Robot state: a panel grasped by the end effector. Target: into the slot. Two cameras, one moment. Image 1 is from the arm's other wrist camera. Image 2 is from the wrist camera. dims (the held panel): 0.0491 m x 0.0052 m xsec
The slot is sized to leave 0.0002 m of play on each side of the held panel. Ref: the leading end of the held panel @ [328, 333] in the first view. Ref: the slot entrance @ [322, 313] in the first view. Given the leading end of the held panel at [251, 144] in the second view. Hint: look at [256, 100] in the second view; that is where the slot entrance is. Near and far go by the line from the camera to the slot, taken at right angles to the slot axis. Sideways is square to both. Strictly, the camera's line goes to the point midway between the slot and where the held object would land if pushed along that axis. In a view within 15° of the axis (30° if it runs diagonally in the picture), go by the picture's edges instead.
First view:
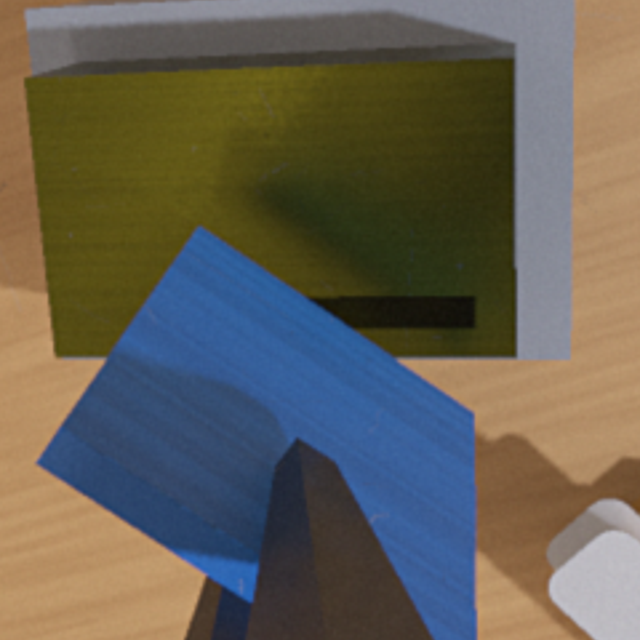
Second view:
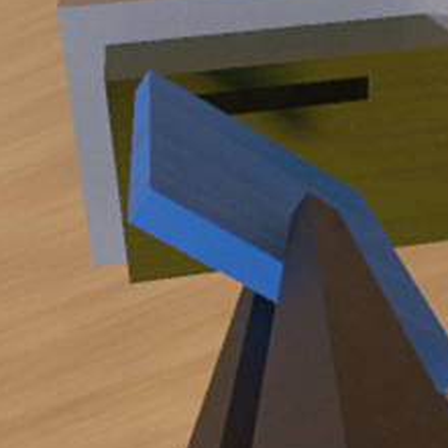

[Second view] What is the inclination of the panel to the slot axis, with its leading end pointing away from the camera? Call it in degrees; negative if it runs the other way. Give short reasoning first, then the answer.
If it were straight, the panel would be seen about 22° from end-on
It's seen about 18° from end-on
Its back end leans 22 - 18 = 4° closer to the camera, so its leading end points farther from the camera
Answer: 4
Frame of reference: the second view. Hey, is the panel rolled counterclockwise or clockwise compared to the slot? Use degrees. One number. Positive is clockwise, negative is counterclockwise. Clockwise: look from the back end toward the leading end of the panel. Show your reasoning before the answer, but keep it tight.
Across its leading end, its midline runs from [244, 155] to [258, 133]
Matched to the slot, that would run from [252, 156] to [250, 131]
So it's rolled about 37° clockwise
Answer: 37
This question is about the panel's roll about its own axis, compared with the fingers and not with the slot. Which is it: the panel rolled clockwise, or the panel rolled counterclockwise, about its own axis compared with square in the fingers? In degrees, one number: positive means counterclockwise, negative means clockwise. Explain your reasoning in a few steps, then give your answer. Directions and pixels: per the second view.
Across its leading end, its midline runs from [244, 155] to [258, 133]
Square in the fingers, that would run from [244, 155] to [258, 133]
So it's rolled about 0°
Answer: 0
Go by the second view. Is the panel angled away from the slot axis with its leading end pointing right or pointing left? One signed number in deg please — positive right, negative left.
0
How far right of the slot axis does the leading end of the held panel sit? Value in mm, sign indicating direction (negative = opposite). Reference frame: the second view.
-4.4
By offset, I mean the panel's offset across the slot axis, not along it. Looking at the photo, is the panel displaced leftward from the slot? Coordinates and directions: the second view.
Yes
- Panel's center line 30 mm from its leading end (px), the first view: [304, 418]
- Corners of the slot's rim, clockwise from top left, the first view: [173, 298], [475, 295], [476, 328], [176, 330]
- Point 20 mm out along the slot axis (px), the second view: [270, 131]
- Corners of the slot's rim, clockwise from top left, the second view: [138, 100], [368, 75], [369, 99], [140, 125]
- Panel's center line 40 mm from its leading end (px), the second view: [276, 217]
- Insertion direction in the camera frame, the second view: [-0.17, -0.32, 0.93]
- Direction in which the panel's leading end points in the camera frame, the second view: [-0.14, -0.25, 0.96]
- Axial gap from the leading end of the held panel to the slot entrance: 19.3 mm
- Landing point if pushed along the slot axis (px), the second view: [239, 112]
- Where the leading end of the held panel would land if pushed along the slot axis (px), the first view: [344, 298]
